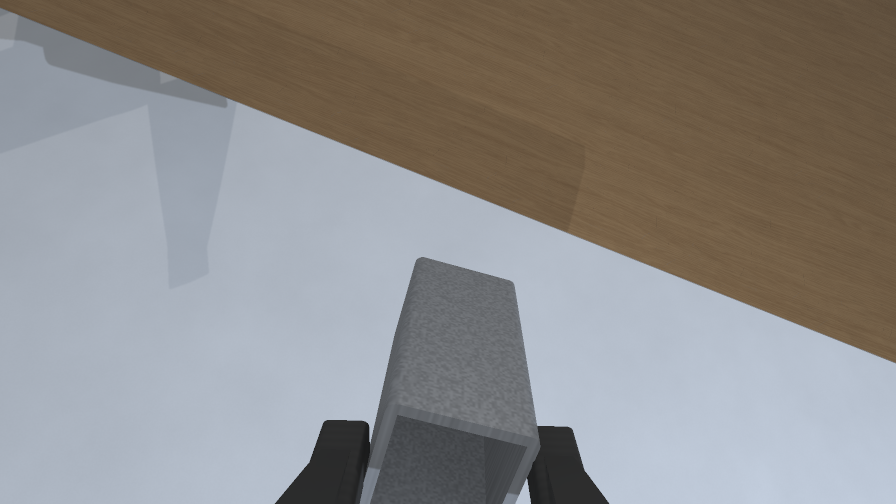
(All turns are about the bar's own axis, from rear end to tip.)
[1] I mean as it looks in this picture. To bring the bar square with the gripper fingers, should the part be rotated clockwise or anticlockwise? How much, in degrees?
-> 15° anticlockwise

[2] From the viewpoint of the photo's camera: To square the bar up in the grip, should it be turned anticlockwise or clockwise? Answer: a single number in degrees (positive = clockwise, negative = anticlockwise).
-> -15

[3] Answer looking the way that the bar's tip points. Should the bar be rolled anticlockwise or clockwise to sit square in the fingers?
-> Anticlockwise
